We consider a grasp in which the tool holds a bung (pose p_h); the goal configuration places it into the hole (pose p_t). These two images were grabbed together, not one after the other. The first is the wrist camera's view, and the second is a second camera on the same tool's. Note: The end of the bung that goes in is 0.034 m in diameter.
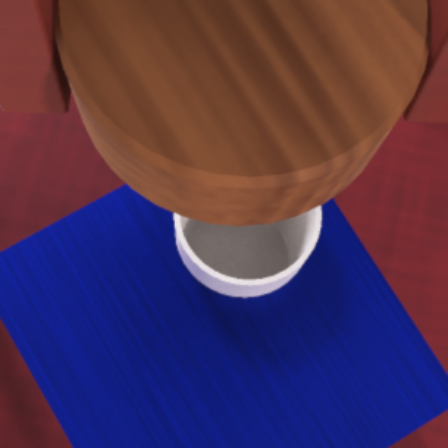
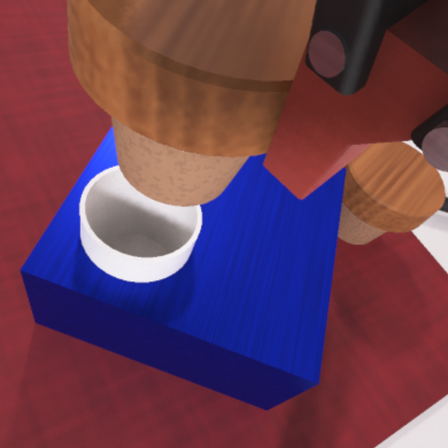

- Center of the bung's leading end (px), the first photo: [224, 157]
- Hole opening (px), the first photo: [248, 213]
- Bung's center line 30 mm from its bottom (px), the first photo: [239, 48]
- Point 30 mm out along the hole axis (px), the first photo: [265, 150]
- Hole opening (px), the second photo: [142, 209]
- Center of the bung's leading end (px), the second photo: [175, 161]
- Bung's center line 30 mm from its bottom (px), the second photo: [206, 38]
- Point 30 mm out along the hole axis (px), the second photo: [157, 131]
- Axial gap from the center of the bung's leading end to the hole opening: 27.0 mm
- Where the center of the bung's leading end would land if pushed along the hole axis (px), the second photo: [158, 226]
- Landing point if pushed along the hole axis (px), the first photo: [218, 212]

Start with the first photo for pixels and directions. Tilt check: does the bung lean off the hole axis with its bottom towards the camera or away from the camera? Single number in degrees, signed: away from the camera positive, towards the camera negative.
0

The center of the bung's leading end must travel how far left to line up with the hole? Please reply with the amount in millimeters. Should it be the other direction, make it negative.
-7.4

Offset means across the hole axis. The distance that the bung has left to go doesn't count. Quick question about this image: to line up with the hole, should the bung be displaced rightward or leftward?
It should be displaced rightward.

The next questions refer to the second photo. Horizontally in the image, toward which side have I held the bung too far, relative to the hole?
The right.

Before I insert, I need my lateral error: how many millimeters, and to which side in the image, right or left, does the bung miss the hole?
5.6 mm, right

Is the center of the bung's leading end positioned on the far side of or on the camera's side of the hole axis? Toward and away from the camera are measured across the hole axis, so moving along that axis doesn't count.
Camera's side

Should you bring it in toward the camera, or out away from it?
Out away from it
